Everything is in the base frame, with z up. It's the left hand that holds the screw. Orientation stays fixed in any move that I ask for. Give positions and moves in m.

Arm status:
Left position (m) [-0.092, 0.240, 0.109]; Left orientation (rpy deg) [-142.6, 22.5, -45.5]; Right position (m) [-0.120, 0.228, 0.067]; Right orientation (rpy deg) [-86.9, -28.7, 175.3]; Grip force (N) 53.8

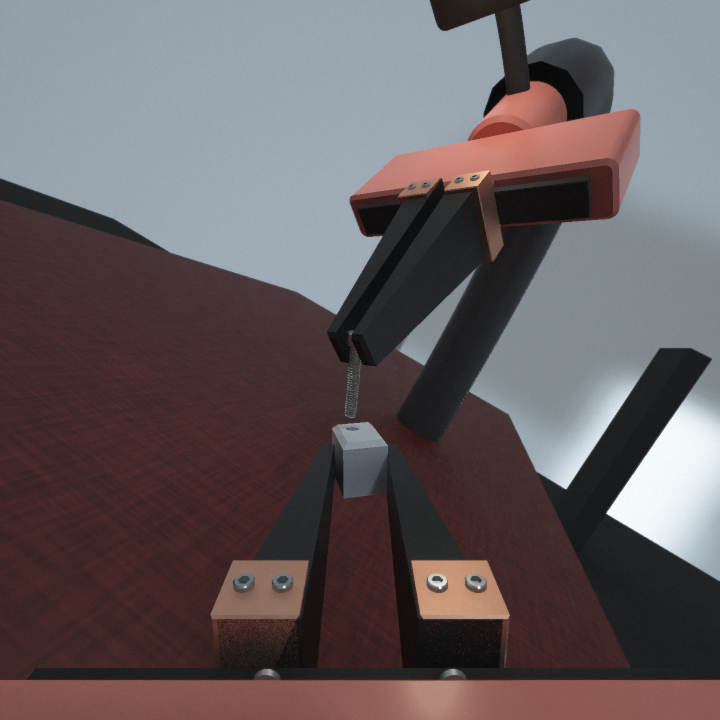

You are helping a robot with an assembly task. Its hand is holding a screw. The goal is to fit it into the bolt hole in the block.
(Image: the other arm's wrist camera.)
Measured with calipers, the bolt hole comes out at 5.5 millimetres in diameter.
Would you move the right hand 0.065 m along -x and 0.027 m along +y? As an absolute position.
[-0.185, 0.255, 0.067]
